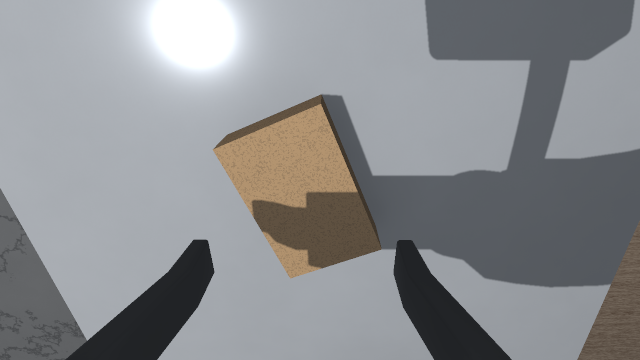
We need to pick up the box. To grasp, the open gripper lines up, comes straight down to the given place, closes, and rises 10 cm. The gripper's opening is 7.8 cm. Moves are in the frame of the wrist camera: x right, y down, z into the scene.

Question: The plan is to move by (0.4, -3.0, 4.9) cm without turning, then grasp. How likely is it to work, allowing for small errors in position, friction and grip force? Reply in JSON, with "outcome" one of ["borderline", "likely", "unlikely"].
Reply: {"outcome": "borderline"}

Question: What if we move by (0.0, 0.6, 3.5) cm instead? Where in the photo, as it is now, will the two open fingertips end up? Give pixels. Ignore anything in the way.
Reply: (234, 252) and (379, 252)
